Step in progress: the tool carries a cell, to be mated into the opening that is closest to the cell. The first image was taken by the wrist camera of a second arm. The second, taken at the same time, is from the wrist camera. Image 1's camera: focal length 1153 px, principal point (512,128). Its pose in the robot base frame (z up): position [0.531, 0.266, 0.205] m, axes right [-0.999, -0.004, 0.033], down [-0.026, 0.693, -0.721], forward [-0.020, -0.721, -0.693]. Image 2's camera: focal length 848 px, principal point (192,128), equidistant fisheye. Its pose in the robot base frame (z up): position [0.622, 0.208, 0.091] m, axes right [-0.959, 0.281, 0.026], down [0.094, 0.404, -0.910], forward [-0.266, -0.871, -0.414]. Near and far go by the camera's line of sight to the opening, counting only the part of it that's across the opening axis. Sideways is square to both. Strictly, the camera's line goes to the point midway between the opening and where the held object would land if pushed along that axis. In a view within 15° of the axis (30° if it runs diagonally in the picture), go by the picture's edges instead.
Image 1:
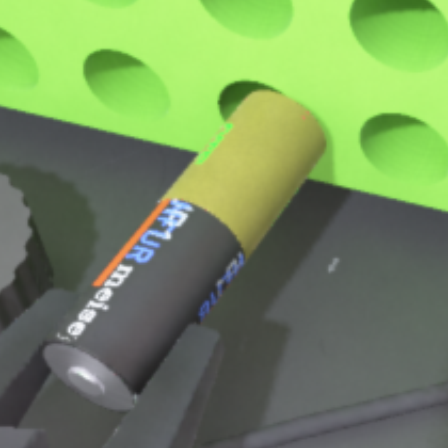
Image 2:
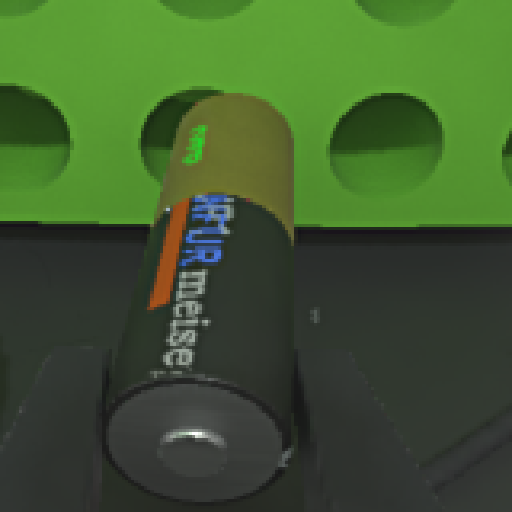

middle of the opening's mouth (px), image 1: (262,117)
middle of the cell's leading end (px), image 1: (285,125)
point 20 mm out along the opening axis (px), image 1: (222,179)
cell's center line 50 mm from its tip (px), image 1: (152,295)
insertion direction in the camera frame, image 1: [0.27, -0.66, 0.70]
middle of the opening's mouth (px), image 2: (200,144)
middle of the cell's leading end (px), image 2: (234,146)
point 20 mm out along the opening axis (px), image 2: (203,200)
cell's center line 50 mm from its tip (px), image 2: (210,330)
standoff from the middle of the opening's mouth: 1.3 mm
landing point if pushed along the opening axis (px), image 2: (234,143)
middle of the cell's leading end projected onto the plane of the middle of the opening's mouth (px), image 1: (287,122)

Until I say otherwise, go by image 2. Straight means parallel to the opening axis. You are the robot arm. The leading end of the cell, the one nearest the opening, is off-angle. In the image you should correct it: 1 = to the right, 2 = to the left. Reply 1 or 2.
2

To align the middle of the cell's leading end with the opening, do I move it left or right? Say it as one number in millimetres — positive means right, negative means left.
-6.0

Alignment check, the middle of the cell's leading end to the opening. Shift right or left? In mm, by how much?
left, 6.0 mm

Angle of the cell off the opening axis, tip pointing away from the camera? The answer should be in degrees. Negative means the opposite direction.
-1

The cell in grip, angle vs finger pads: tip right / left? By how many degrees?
right, 7 degrees
